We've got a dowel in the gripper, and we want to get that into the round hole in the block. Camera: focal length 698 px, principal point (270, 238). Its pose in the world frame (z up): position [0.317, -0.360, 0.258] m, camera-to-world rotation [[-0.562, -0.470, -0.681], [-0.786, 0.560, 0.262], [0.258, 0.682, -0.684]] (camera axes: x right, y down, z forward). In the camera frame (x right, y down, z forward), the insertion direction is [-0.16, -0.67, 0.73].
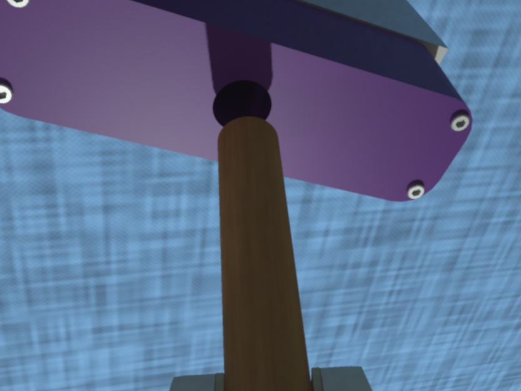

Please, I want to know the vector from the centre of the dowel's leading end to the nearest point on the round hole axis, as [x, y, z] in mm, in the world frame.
[1.8, -1.5, -0.1]
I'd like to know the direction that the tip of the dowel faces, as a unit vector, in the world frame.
[-0.12, -0.15, -0.98]
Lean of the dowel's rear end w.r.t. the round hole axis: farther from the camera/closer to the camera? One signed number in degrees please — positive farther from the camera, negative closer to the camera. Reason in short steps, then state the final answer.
If it were straight, the dowel would be seen about 35° from end-on
It's seen about 36° from end-on
Its rear end leans 36 - 35 = 1° farther from the camera, so its tip points closer to the camera
=> 1
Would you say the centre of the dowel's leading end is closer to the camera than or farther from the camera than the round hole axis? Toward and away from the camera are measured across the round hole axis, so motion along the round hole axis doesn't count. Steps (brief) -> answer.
Tip at (247, 140), round hole at (242, 106)
Gap along the axis ≈ 10.6 mm
Pushed straight in, it lands at (241, 115)
Its miss has a component of 8.0 px farther from the camera
Scale that way ≈ 3.57 px/mm
Offset = 8.0 / 3.57 = 2.2 mm
=> farther
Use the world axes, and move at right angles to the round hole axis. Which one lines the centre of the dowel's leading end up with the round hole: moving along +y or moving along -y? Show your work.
Move right ≈ 0.6 mm, along [-0.43, -0.90, 0.09]
Move farther from the camera ≈ -2.3 mm, along [-0.90, 0.44, 0.06]
y: 0.6 × -0.9 + -2.3 × 0.44 = -1.6 mm
=> -y
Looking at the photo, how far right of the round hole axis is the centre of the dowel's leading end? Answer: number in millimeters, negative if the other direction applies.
-0.6
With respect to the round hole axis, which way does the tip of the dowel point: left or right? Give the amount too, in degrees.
right, 5°
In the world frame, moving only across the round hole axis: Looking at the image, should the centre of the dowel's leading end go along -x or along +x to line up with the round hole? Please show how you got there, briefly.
Move right ≈ 0.6 mm, along [-0.43, -0.90, 0.09]
Move farther from the camera ≈ -2.3 mm, along [-0.90, 0.44, 0.06]
x: 0.6 × -0.43 + -2.3 × -0.9 = 1.8 mm
=> +x
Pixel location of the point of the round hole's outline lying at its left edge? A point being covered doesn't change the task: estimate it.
(213, 113)
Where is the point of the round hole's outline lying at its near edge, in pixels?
(236, 81)
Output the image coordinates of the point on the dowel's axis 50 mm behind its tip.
(261, 307)
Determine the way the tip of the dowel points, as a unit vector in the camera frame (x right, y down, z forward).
[-0.07, -0.70, 0.71]
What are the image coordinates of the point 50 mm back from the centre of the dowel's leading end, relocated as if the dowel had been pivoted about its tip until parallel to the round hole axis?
(286, 298)
